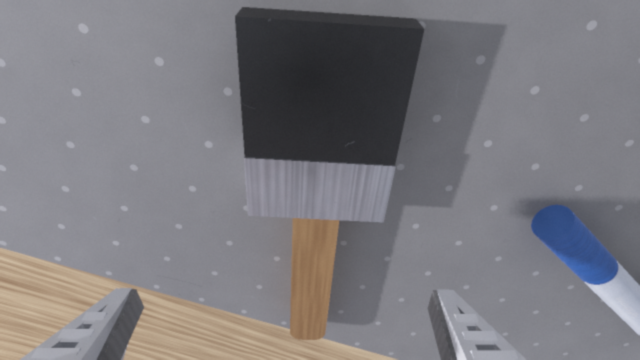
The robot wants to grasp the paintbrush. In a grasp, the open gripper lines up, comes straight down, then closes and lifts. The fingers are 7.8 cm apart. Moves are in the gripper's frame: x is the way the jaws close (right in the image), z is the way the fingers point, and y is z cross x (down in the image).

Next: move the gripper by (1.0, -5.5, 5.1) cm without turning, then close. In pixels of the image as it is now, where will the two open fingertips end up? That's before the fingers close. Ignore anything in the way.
(188, 33) and (454, 33)

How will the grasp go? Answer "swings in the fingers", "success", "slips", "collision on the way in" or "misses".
success

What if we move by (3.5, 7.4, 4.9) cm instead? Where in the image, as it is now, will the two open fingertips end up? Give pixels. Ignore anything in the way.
(293, 308) and (452, 309)

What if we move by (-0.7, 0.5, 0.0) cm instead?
(119, 308) and (400, 309)
